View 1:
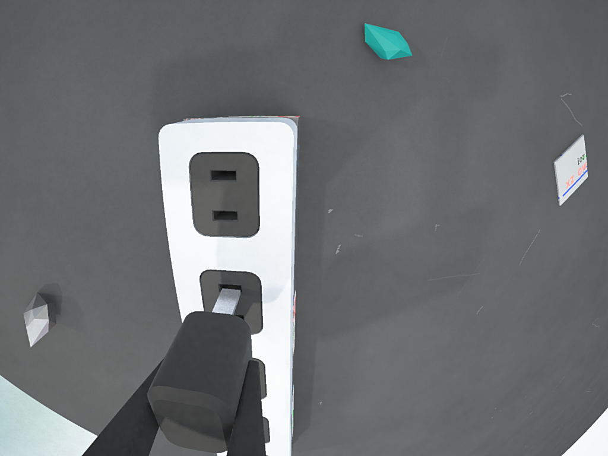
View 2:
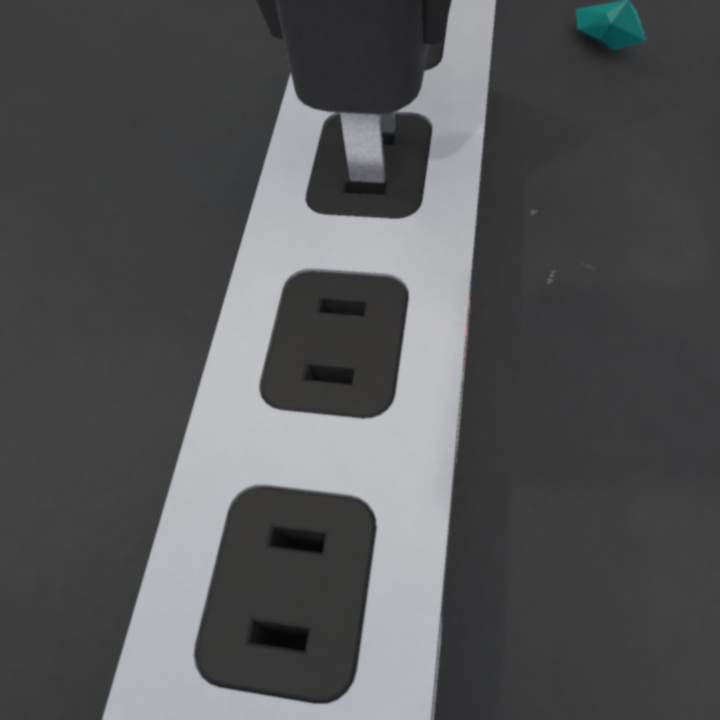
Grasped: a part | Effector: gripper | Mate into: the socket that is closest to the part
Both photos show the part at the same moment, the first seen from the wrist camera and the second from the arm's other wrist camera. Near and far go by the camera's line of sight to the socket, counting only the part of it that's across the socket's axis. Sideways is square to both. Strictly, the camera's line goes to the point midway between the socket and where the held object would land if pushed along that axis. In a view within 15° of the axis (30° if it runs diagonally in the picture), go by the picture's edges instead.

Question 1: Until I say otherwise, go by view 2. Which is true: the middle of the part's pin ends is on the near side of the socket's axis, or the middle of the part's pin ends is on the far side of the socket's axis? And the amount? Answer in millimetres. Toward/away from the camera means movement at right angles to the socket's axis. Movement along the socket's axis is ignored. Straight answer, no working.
Far side, 0.1 mm

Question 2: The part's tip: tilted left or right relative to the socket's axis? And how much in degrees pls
0°

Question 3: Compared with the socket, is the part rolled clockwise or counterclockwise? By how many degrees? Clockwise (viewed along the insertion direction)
Clockwise, 1°
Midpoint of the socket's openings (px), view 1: (231, 304)
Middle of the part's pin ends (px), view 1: (232, 305)
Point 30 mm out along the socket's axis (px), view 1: (210, 363)
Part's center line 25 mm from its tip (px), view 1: (215, 354)
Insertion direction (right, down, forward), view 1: [0.03, -0.37, 0.93]
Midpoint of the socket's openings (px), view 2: (370, 161)
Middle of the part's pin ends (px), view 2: (373, 154)
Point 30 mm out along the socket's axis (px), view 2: (355, 14)
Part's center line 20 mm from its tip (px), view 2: (364, 62)
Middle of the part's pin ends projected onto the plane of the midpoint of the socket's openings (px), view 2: (374, 160)
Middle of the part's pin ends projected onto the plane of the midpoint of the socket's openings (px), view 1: (233, 303)

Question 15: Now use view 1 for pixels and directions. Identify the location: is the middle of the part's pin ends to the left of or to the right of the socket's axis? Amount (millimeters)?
Right, 0.5 mm
